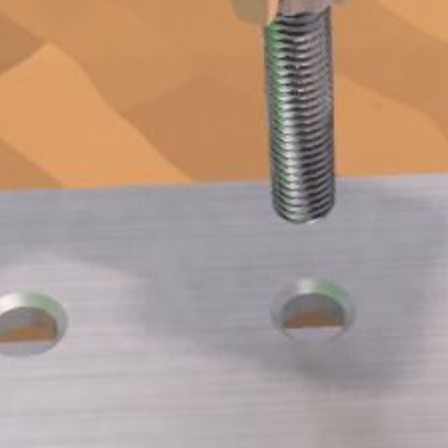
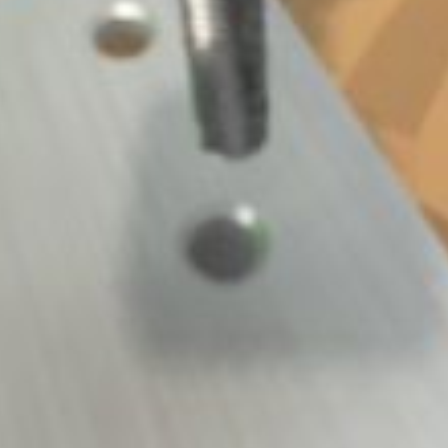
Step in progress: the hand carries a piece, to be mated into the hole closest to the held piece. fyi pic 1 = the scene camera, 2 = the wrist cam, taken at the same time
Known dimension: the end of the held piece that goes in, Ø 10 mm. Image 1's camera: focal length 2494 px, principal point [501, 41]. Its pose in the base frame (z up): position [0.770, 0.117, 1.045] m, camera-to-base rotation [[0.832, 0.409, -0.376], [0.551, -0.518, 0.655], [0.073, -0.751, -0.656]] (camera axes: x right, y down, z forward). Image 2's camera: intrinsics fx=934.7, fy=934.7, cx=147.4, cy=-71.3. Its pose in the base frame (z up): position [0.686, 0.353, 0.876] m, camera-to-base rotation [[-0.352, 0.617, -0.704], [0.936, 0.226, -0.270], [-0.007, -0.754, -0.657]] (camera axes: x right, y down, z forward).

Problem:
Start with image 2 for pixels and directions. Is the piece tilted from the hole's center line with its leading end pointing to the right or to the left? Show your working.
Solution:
Leading end at [232, 133]
20 mm back along its center line: [224, 29]
If it were straight, that would be at [241, 31]
The difference has a component of 16.9 px to the left
At about 8.43 px/mm, that's 16.9 / 8.43 = 2.0 mm
Its top leans asin(2.0 / 20) = 6° that way, so its leading end points to the right
Answer: Right
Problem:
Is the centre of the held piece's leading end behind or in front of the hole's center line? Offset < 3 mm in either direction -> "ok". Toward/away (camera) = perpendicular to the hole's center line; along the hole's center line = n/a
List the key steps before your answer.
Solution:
Image 2: leading end at [232, 133], hole at [223, 242]
Image 1: leading end at [303, 202], hole at [313, 310]
Let g be the gap along the axis, d the offset away from image 2's camera, and s the offset to the right in image 2
s ≈ 0.0 mm
In image 2 it looks 13.8 mm out along the axis: 0.51 g + 0.86 d = 13.8
In image 1 it looks -2.0 mm across the axis (right is positive): -0.92 d + 0.39 s = -2.0
Solving: g = 23.4 mm, d = 2.2 mm
Answer: ok
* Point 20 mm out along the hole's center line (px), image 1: [316, 222]
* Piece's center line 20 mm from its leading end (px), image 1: [300, 115]
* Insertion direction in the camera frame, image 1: [-0.07, 0.75, 0.66]
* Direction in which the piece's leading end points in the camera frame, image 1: [-0.03, 0.69, 0.72]
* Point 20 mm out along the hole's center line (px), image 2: [230, 162]
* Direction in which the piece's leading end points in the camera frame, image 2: [0.11, 0.76, 0.64]
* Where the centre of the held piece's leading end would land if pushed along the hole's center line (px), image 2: [224, 229]
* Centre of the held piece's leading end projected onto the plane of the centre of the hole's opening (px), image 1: [300, 306]
